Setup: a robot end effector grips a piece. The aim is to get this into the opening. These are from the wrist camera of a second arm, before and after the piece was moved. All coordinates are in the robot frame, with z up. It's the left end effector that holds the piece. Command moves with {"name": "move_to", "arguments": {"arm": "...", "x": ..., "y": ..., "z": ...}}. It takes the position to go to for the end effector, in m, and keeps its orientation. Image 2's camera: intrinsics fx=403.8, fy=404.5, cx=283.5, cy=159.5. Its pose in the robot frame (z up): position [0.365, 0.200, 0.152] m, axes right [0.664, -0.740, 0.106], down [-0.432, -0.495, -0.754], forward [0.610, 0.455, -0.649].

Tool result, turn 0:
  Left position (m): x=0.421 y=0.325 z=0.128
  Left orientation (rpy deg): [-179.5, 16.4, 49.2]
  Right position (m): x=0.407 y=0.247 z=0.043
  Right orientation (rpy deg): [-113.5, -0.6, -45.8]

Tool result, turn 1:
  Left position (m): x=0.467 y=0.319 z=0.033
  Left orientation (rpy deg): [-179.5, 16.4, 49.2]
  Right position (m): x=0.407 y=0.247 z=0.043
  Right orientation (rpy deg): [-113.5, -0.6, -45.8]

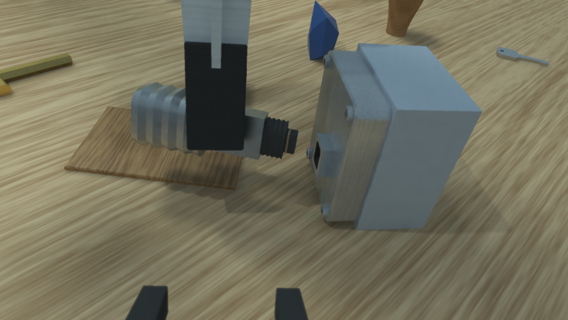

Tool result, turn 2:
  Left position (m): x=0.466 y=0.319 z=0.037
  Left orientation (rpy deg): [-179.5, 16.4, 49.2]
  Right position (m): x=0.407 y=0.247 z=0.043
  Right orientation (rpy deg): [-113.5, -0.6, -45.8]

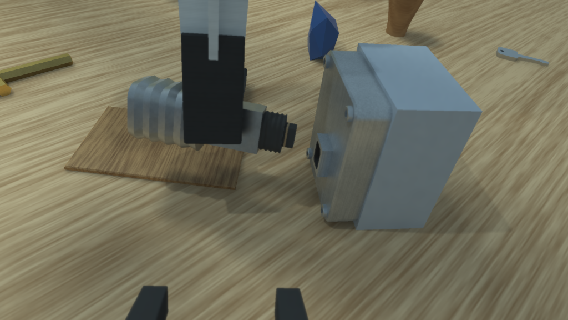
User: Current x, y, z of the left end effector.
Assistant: x=0.466 y=0.319 z=0.037
